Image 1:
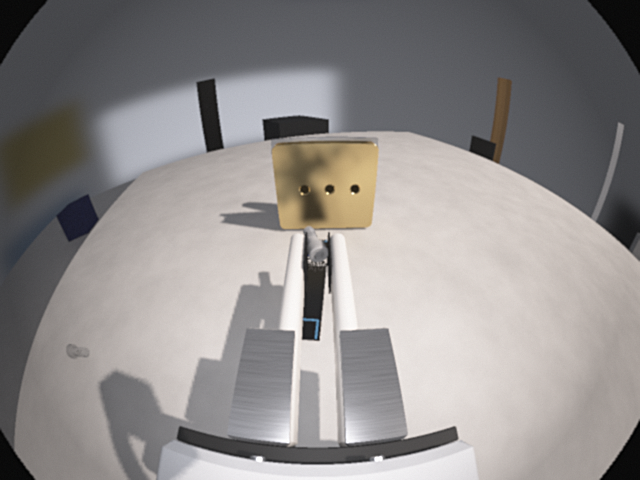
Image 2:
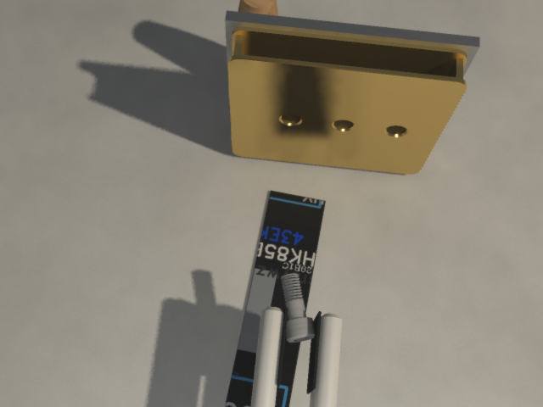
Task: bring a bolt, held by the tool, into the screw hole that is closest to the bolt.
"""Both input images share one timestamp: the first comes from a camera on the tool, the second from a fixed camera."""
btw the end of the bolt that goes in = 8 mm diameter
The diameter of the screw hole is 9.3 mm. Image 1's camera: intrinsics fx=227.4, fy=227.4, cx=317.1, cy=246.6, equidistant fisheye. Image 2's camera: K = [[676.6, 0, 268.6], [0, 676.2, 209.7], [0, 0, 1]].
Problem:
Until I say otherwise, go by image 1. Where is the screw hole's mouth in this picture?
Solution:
(304, 190)
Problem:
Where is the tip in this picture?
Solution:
(308, 231)
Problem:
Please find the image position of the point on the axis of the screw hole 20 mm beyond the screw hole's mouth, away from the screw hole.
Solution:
(303, 198)
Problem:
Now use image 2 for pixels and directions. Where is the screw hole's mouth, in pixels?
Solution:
(290, 120)
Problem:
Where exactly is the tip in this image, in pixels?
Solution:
(289, 275)
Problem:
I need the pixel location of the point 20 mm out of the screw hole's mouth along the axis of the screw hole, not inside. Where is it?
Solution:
(286, 157)
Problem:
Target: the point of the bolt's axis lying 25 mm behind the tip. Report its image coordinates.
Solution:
(300, 333)
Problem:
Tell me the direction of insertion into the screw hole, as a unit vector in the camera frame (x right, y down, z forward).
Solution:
[0.10, -0.92, 0.37]
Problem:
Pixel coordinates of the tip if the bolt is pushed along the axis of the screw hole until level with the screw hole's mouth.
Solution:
(304, 120)
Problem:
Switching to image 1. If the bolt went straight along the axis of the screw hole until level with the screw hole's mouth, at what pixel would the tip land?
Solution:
(311, 189)
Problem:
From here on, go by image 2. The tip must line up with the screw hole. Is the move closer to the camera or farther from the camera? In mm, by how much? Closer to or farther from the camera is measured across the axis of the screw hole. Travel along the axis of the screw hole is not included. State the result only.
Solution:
Farther, 1 mm
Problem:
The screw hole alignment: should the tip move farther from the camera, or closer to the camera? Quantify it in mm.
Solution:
Farther, 1 mm
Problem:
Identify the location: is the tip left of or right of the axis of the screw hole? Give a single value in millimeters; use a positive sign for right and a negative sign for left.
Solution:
7
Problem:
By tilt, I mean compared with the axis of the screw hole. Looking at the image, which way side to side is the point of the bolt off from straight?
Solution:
Left
